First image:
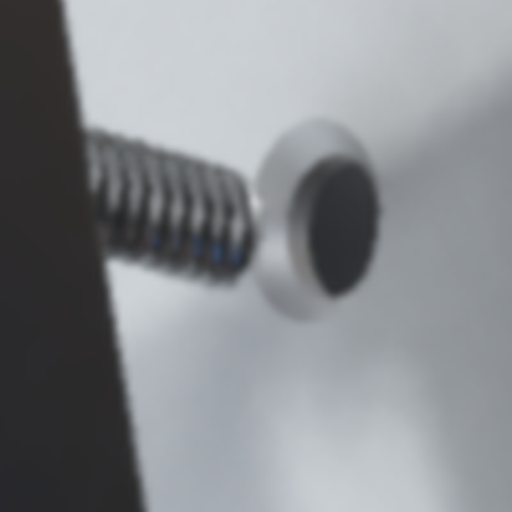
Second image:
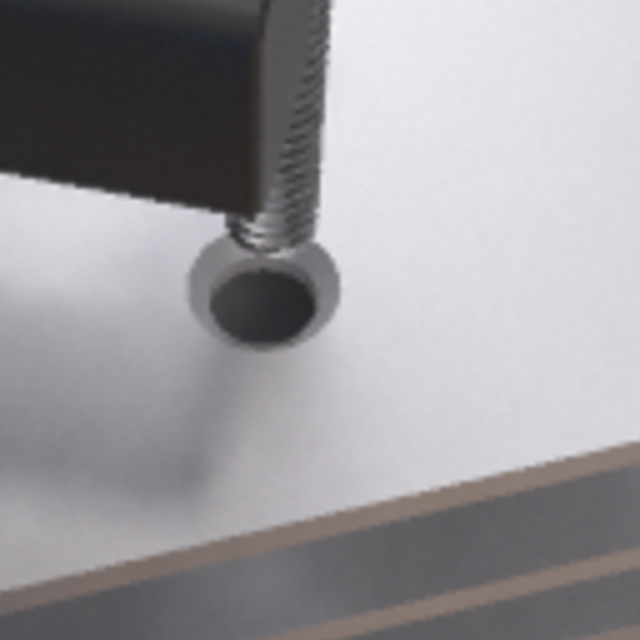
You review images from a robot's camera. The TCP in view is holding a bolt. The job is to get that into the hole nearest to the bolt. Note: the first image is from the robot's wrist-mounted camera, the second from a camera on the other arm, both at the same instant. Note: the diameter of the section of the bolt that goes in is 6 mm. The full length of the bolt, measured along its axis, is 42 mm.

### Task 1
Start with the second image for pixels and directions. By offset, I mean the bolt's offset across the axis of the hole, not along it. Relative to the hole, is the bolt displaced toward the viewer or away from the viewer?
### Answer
Away from the viewer
